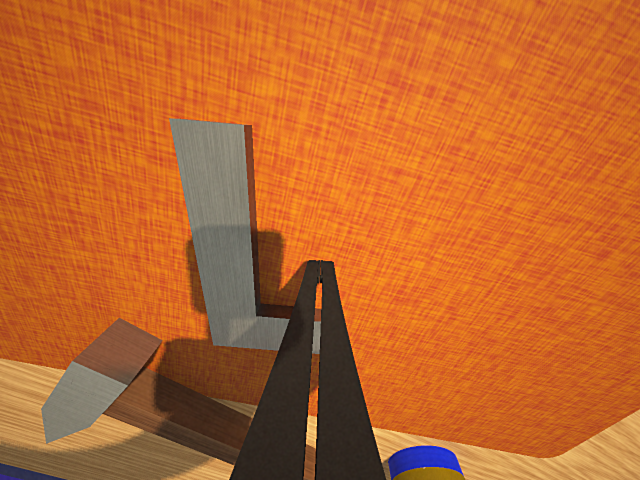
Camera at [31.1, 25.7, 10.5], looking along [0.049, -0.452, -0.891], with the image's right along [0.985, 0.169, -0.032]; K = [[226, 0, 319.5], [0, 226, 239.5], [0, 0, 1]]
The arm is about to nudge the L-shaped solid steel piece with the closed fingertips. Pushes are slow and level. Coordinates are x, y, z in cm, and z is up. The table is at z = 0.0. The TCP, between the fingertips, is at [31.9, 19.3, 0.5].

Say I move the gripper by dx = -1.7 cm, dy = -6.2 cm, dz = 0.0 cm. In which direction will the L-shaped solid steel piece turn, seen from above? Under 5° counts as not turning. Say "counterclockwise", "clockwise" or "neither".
clockwise

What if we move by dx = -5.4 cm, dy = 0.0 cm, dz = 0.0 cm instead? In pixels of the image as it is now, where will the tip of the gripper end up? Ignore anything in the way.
[216, 246]

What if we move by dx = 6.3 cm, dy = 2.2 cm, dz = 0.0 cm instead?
[454, 245]

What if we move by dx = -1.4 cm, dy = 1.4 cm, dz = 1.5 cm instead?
[294, 250]
